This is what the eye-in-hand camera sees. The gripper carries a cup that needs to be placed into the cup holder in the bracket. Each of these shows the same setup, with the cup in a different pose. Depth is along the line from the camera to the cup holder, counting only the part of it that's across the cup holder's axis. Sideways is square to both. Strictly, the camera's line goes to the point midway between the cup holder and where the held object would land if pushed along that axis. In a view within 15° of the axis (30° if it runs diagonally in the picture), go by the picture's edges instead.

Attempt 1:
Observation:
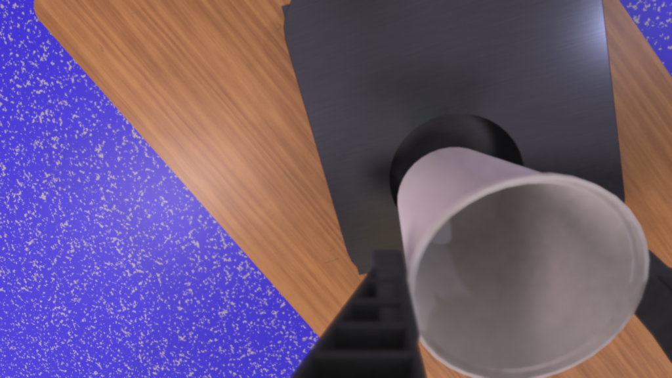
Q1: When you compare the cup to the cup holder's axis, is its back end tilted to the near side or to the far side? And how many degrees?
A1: Far side, 7.9 degrees

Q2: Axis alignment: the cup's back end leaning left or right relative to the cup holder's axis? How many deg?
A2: Right, 6.1 degrees

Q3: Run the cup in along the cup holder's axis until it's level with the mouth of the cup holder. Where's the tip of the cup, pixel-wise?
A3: (448, 195)

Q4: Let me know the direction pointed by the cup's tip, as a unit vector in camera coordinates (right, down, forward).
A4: [0.00, -0.32, 0.95]

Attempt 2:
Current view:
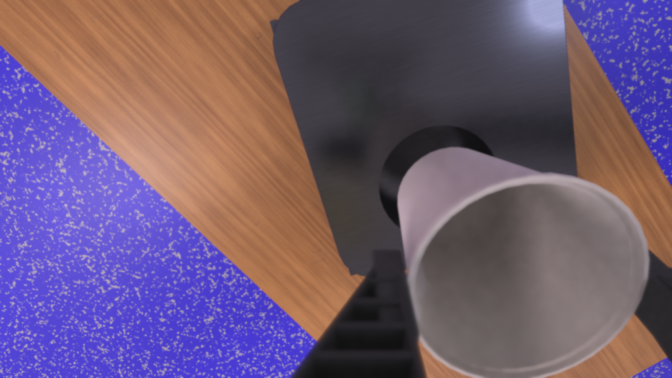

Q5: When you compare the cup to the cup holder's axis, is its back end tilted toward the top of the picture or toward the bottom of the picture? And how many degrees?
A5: 0.0 degrees

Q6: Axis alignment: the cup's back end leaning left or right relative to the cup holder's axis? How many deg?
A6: 0.0 degrees

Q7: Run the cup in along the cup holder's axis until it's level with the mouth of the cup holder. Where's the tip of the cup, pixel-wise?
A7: (438, 184)

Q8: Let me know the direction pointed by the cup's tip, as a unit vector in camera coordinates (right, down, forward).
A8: [0.00, -0.32, 0.95]

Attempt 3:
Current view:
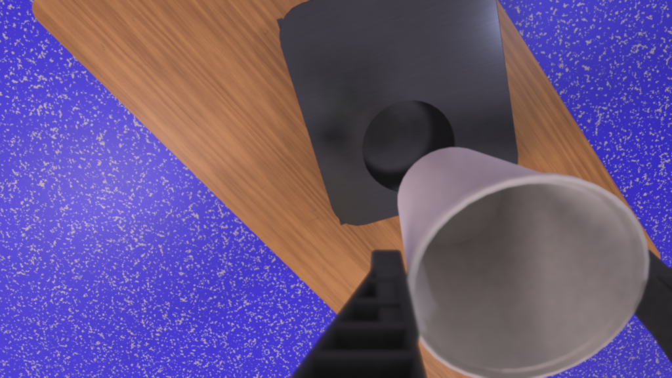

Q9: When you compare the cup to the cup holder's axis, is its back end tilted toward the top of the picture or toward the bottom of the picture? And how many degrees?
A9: Down, 1.3 degrees

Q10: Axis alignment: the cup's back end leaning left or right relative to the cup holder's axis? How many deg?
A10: Left, 1.7 degrees

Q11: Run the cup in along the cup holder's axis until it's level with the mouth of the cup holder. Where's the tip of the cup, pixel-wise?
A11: (412, 160)

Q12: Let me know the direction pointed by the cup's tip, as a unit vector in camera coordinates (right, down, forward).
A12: [0.00, -0.32, 0.95]

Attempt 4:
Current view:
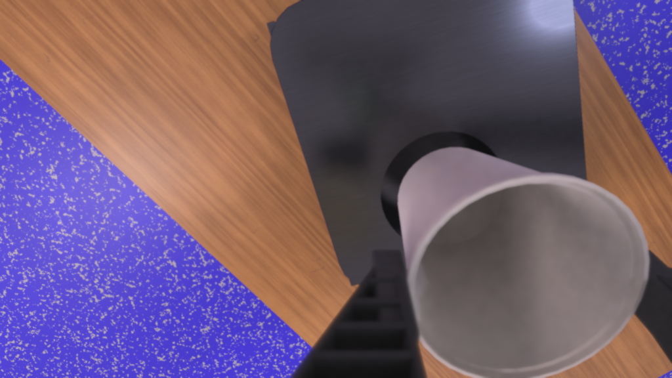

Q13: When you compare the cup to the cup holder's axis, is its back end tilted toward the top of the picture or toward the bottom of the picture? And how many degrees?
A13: Down, 0.1 degrees

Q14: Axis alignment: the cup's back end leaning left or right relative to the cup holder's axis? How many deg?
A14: Left, 0.1 degrees

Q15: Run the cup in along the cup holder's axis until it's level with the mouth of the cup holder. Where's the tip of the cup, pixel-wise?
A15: (442, 189)

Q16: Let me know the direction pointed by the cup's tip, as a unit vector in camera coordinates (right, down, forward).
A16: [0.00, -0.32, 0.95]

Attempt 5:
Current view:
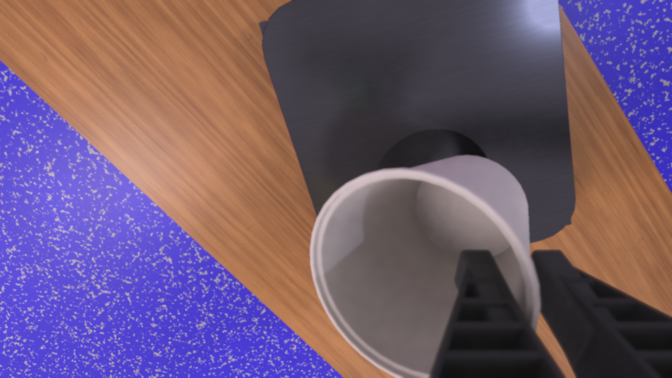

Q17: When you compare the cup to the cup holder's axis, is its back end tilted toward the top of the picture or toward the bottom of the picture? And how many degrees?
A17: Up, 1.7 degrees

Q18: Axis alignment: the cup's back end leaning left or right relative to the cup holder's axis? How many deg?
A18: Left, 31.7 degrees

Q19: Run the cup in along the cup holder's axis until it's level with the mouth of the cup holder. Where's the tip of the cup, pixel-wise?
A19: (450, 190)

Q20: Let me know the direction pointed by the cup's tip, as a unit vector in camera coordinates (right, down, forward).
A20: [0.52, -0.25, 0.81]

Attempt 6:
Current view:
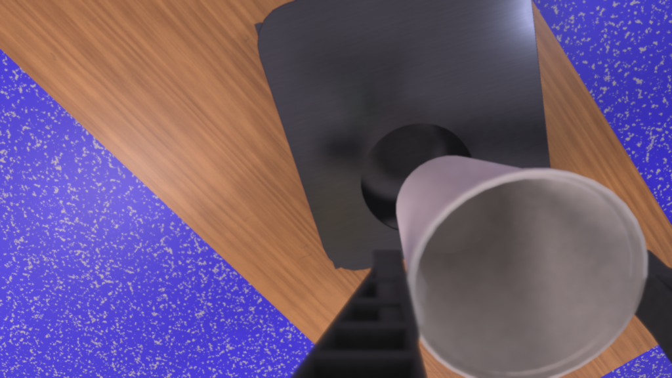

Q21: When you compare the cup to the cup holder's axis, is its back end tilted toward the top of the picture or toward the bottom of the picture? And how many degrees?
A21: Up, 3.3 degrees

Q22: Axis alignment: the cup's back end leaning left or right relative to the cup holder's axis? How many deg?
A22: Right, 0.4 degrees

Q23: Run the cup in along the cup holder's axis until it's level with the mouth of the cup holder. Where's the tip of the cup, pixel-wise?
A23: (432, 187)

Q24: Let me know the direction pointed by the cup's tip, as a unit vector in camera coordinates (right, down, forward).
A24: [-0.01, -0.26, 0.97]

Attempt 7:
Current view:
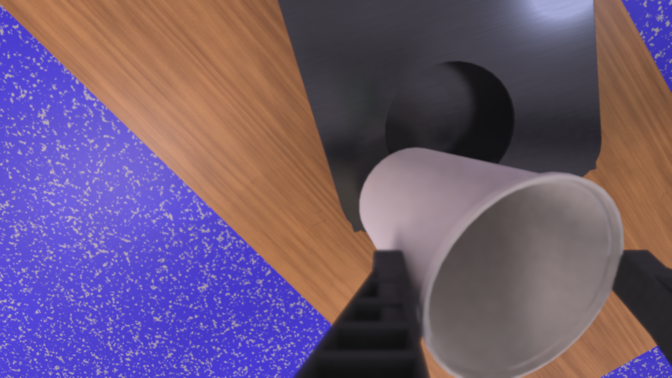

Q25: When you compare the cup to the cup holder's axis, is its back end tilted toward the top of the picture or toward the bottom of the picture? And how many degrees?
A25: Down, 0.3 degrees

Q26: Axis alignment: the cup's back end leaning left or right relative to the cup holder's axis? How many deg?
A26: Right, 16.6 degrees

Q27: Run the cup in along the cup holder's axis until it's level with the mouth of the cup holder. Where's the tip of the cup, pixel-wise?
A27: (402, 187)

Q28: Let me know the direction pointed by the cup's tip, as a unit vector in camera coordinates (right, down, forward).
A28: [-0.29, -0.32, 0.90]

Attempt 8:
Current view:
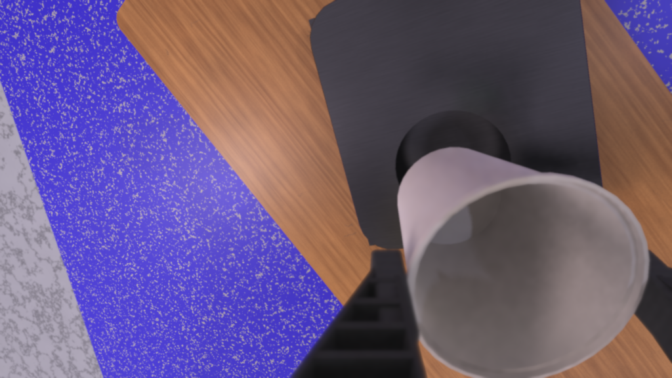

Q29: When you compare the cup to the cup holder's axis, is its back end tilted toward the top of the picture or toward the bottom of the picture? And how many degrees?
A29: Down, 1.8 degrees

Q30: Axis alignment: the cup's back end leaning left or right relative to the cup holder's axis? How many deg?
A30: Right, 16.3 degrees

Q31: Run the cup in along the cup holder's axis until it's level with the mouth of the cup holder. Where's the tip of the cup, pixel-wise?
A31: (449, 177)

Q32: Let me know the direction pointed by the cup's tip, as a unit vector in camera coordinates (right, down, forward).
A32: [0.00, -0.32, 0.95]
